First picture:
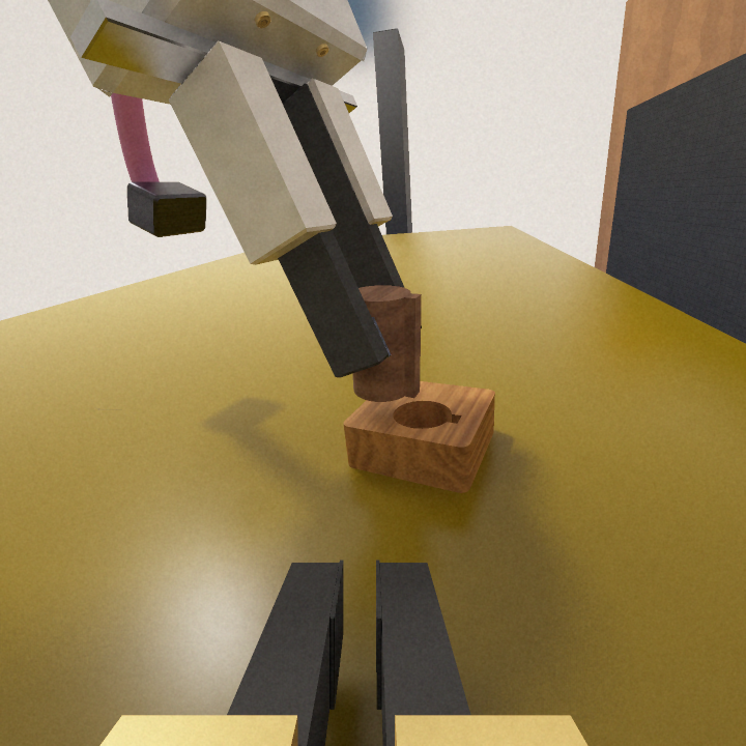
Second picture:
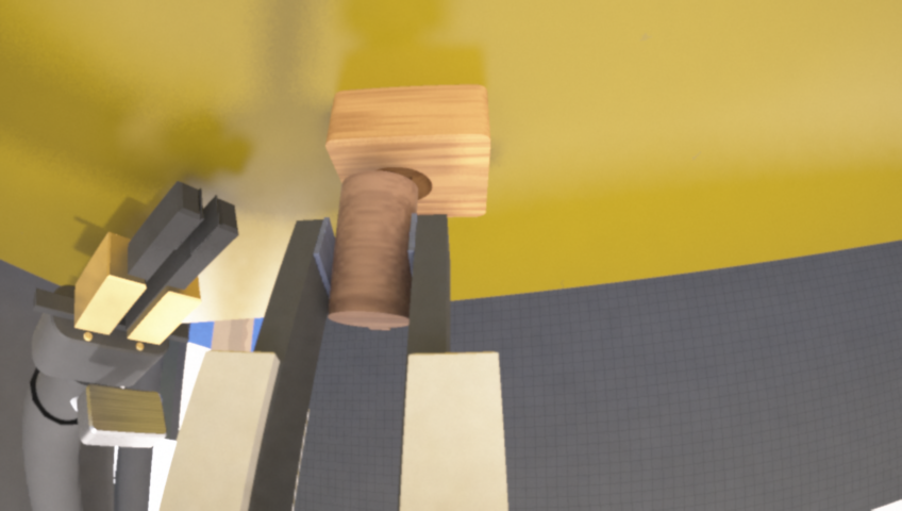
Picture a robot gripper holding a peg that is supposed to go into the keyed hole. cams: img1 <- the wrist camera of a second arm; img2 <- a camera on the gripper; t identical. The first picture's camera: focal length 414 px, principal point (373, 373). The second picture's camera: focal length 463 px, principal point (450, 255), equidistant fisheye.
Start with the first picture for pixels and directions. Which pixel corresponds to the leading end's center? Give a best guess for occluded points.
(381, 388)
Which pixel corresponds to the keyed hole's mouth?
(422, 413)
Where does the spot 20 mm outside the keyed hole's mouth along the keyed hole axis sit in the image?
(420, 371)
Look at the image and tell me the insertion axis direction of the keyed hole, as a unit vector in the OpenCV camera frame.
[0.08, 0.92, 0.38]
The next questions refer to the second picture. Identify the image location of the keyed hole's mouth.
(397, 186)
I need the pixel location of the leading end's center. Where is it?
(379, 189)
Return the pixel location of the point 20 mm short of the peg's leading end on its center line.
(374, 248)
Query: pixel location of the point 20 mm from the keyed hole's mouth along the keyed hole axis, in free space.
(394, 236)
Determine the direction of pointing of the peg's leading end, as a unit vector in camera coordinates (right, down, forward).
[0.02, -0.95, 0.32]
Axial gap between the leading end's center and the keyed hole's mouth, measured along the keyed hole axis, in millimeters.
11.4 mm
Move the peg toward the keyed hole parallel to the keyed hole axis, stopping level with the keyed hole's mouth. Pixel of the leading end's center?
(382, 160)
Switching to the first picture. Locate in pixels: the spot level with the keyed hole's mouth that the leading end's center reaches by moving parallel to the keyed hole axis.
(383, 411)
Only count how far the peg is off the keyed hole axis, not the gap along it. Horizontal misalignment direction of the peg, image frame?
left
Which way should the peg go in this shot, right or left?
It should go right.
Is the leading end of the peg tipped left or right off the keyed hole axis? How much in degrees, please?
3° left
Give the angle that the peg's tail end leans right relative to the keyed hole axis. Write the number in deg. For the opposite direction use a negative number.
3
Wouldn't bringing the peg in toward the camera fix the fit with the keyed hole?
Yes
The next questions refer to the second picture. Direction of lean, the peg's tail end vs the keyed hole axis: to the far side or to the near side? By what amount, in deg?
4° to the far side
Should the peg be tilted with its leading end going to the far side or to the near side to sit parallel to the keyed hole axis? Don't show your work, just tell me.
far side
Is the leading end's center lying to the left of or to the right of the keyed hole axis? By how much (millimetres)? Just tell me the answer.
6.0 mm left
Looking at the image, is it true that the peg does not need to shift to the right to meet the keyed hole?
No
